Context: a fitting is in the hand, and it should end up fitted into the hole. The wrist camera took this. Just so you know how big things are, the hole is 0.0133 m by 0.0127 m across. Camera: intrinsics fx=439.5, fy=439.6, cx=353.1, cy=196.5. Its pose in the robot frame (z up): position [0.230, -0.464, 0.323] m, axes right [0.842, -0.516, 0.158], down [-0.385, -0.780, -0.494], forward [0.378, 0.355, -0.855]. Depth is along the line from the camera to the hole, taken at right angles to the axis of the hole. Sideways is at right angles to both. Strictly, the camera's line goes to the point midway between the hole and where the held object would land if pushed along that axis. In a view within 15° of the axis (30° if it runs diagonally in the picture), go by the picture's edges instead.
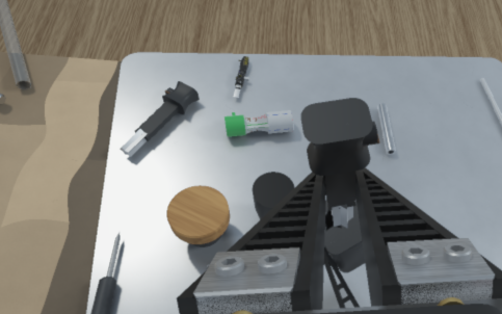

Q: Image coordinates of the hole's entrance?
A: x=331, y=219
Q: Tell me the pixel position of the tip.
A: x=342, y=219
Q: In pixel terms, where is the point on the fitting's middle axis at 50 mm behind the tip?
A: x=339, y=167
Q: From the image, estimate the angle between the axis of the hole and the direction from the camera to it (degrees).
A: 20 degrees
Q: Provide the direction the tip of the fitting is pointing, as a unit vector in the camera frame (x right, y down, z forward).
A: [0.00, 0.44, 0.90]
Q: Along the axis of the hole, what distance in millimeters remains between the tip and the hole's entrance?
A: 25 mm
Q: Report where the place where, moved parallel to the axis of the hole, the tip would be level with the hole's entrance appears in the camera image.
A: x=347, y=233
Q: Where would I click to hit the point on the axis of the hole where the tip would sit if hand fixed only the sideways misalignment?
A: x=323, y=203
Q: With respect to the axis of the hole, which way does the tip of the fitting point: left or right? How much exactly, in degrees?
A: Left, 7 degrees
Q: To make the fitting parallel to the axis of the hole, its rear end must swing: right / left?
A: Left
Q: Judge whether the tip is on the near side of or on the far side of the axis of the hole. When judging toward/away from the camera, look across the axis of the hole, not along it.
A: Near side
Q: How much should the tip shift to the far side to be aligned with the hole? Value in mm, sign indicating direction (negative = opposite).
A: 11
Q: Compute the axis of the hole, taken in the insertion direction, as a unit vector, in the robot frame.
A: [0.30, 0.00, -0.95]
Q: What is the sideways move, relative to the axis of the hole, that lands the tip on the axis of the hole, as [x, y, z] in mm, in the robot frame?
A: [-3.3, 11.8, -1.0]
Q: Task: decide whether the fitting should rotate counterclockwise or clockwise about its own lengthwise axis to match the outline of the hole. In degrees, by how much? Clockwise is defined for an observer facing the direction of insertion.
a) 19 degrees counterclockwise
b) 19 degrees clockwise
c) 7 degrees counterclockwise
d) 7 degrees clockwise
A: a
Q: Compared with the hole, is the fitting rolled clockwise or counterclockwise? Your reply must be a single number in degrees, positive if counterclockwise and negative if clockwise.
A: -19
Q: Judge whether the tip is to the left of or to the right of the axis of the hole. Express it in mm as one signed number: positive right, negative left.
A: 5
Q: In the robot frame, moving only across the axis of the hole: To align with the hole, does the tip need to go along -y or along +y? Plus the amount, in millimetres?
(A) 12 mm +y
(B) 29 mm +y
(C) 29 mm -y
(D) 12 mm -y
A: A
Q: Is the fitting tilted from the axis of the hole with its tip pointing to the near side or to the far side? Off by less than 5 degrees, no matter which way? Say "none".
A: none
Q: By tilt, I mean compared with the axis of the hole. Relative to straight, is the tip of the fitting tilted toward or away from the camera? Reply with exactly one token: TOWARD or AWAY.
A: TOWARD
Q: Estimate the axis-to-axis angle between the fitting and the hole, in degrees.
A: 8 degrees
